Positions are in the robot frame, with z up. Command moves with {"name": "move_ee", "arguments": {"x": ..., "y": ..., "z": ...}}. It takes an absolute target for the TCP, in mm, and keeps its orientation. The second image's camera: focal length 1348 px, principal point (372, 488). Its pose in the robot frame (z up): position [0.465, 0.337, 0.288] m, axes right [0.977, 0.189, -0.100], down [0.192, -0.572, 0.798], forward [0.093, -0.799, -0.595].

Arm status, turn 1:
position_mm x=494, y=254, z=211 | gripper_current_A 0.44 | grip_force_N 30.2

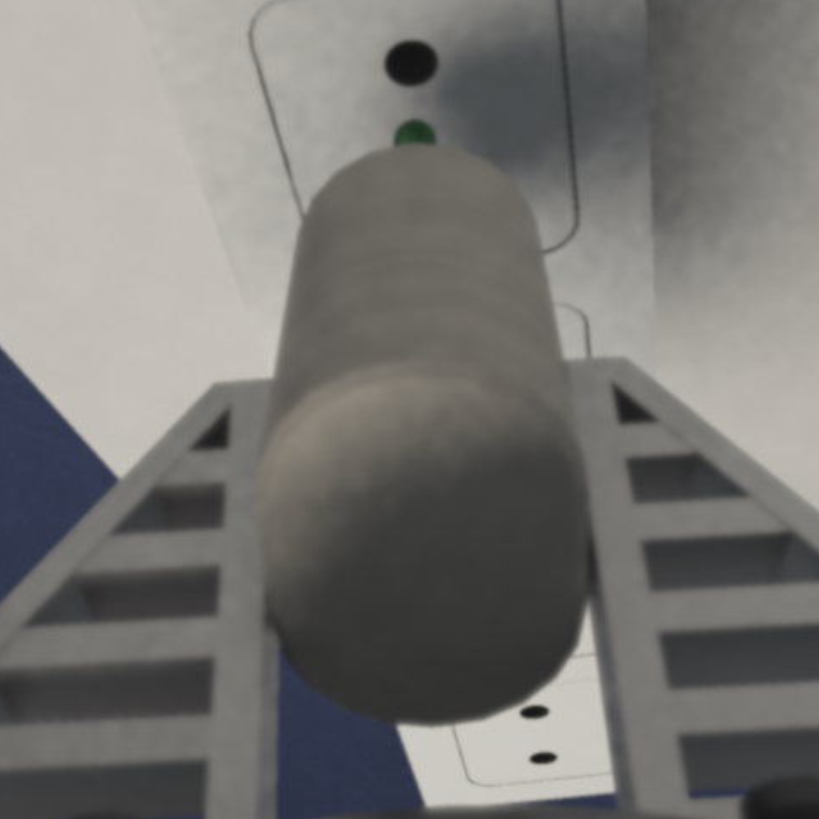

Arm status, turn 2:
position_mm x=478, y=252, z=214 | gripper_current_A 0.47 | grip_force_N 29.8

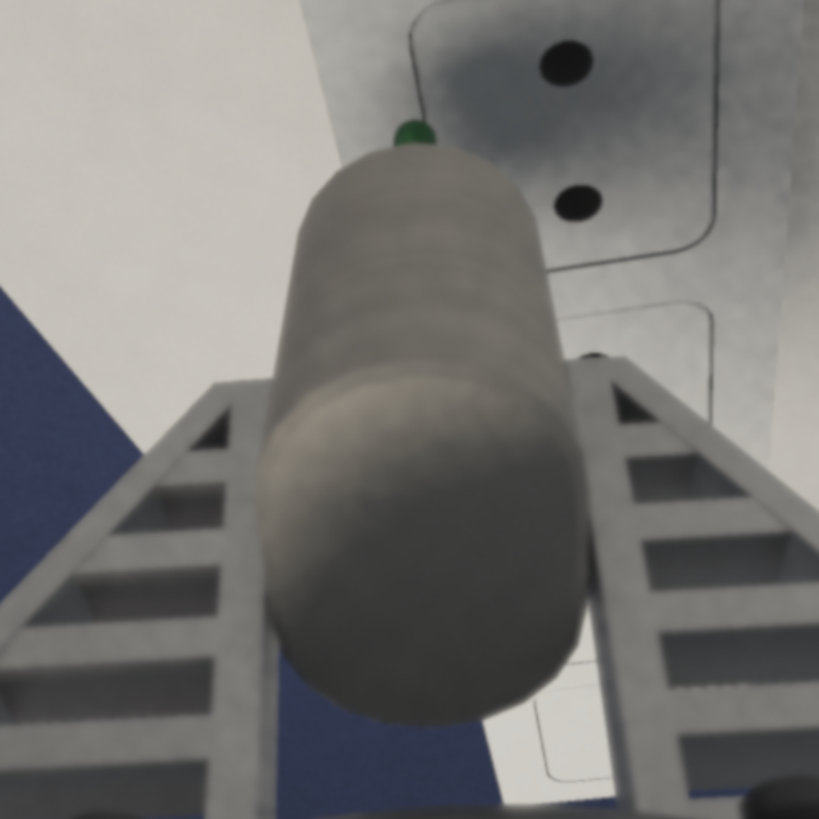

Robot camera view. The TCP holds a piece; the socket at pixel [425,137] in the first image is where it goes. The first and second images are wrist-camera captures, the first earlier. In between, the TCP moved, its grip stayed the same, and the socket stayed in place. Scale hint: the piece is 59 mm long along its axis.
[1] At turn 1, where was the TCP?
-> x=494, y=254, z=211
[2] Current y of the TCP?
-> 252
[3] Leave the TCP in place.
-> {"name": "move_ee", "arguments": {"x": 478, "y": 252, "z": 214}}
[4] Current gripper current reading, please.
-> 0.47 A
